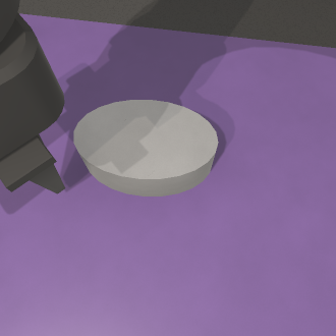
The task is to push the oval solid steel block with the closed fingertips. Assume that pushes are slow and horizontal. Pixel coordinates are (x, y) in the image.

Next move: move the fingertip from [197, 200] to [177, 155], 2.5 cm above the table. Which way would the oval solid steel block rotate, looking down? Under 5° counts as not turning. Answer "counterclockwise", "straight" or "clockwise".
counterclockwise
